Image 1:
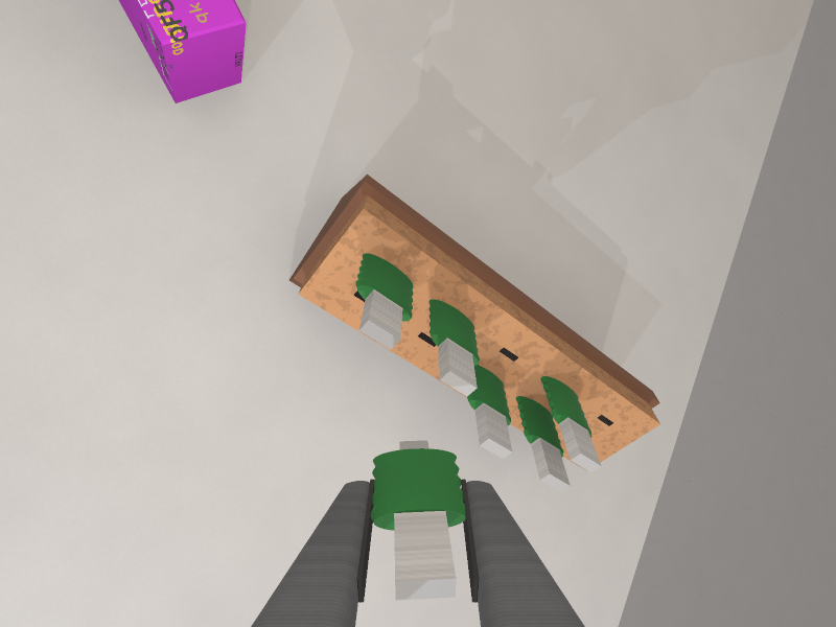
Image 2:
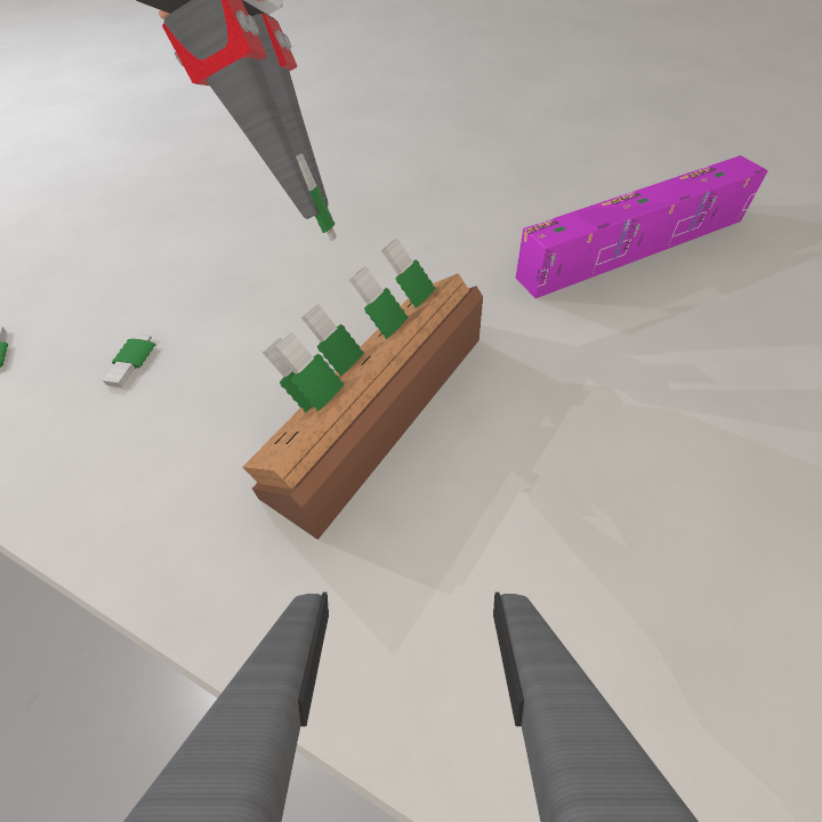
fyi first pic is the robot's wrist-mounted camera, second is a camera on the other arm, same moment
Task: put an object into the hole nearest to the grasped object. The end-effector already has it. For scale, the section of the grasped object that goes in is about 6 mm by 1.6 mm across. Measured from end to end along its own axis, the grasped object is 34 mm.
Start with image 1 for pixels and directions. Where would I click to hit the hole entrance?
[428, 339]

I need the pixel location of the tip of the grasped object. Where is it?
[413, 443]

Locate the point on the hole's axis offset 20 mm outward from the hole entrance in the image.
[428, 385]

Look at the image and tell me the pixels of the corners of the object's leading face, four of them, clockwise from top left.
[399, 441], [427, 440], [427, 446], [399, 447]

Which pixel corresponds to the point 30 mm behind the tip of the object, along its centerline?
[423, 566]

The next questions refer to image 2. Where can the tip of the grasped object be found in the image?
[333, 239]

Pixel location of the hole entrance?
[383, 332]

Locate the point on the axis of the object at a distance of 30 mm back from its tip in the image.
[300, 166]

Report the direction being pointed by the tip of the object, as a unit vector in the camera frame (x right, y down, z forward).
[0.36, 0.78, 0.51]

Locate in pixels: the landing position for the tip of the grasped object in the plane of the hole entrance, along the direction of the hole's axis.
[394, 322]

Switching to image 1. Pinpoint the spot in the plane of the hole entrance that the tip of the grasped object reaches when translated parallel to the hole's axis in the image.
[416, 322]

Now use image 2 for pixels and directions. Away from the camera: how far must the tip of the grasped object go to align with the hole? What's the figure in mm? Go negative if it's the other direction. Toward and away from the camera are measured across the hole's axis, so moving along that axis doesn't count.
-1.5

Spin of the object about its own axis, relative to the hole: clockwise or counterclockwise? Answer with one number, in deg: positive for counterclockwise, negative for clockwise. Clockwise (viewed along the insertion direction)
38

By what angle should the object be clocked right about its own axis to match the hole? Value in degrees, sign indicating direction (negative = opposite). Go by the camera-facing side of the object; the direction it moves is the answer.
-38

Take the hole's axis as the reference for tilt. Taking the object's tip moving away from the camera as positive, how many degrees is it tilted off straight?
8°

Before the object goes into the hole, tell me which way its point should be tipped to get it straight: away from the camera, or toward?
Toward

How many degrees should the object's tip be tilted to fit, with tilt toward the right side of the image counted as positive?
12°

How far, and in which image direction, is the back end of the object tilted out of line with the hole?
12° to the right
